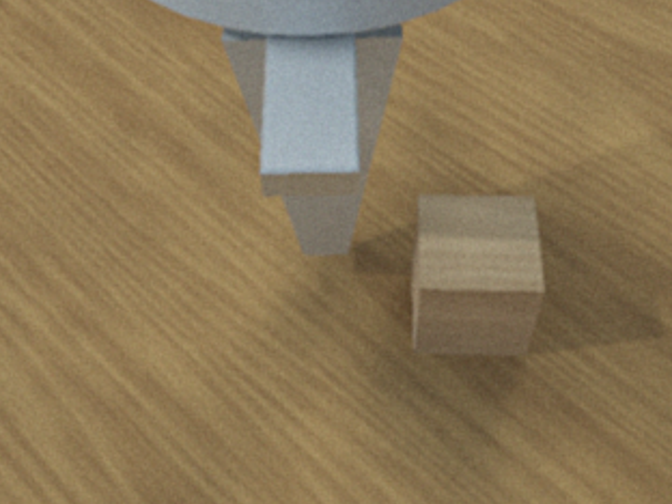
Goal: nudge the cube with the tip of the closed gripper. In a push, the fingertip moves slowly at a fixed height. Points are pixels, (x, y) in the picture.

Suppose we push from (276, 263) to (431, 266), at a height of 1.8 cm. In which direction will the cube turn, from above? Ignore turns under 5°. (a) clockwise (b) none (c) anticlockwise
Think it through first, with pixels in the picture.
In the picture, it goes mostly right.
The center of mass is at (472, 276). Projected to the push's height, it's at (474, 268).
The push's line passes through the center of mass.
Pushing right, through the center of mass, slides it with almost no turn.
Answer: b
